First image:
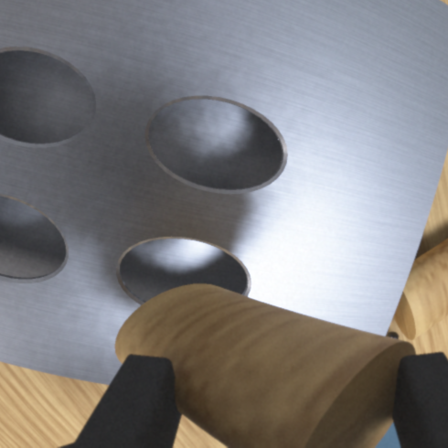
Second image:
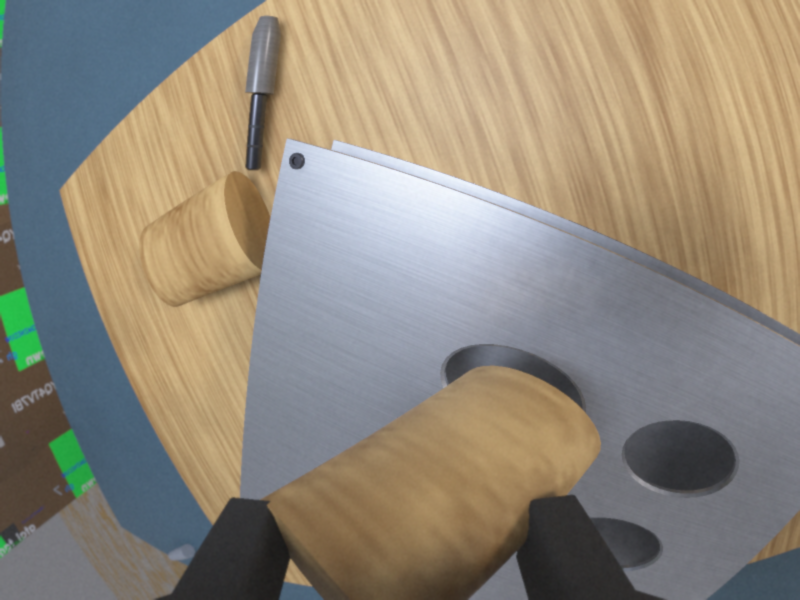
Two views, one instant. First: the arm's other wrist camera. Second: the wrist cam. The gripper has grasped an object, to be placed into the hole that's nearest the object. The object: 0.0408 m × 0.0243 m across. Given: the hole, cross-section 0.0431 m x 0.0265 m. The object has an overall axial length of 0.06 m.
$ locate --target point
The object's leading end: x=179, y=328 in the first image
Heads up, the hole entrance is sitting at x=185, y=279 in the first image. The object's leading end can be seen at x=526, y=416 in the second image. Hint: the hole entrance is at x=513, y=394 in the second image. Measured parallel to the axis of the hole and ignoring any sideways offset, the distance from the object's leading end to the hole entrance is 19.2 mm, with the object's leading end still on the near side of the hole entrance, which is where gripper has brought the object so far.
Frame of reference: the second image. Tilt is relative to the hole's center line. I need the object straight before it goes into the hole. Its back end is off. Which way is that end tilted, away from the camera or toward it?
Away from the camera.
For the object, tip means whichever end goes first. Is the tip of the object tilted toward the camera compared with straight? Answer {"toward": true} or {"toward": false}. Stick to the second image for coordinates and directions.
{"toward": true}
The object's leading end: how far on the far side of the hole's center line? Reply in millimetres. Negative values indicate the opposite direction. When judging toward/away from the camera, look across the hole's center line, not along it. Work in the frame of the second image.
-6.0
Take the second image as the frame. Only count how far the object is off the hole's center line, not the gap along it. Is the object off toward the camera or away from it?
toward
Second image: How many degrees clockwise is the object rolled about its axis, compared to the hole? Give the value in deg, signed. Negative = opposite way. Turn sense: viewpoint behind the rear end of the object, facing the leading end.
-18
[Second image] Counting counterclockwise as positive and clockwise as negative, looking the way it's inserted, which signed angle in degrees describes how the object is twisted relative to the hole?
18°
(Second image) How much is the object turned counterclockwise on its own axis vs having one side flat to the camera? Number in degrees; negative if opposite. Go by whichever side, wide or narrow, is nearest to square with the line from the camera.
+31
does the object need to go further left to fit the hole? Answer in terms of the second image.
yes
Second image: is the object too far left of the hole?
no
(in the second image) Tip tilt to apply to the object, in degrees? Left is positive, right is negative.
+28°
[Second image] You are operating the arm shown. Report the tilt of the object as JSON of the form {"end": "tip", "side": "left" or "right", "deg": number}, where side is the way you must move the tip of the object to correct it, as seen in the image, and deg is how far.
{"end": "tip", "side": "left", "deg": 28}
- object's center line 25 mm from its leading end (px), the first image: x=237, y=358
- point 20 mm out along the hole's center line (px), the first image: x=192, y=309
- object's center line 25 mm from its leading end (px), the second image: x=457, y=475
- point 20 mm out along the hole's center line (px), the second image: x=505, y=435
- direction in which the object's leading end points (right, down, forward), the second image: [0.74, -0.33, 0.59]
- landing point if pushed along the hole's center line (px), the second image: x=531, y=378
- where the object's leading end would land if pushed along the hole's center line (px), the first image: x=174, y=297
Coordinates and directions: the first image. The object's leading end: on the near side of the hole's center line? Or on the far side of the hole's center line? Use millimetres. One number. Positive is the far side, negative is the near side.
+5.6
